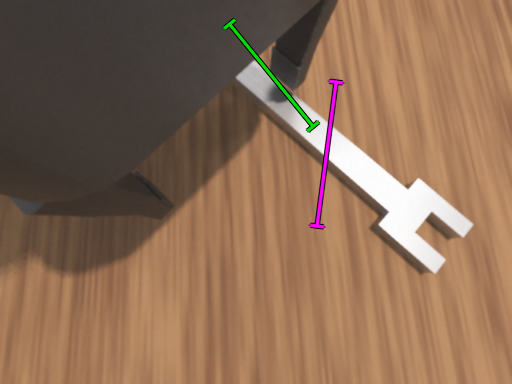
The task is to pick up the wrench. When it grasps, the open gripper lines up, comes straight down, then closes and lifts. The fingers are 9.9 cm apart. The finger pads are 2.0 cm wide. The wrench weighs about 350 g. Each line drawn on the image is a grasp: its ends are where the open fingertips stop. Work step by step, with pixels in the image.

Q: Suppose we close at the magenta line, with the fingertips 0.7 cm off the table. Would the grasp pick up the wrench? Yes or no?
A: Open fingertips: [317, 226] and [336, 82]
Way in: clear.
The fingers overlap it by 0.3 cm from their tips.
Width at the pads: 3.3 cm
Once gripped, the pads press on it head-on.
Weight: about 350 g
Center of mass: [327, 144], 0.0 cm horizontally from the middle of where it's gripped
The pads can hold that.
Answer: Yes
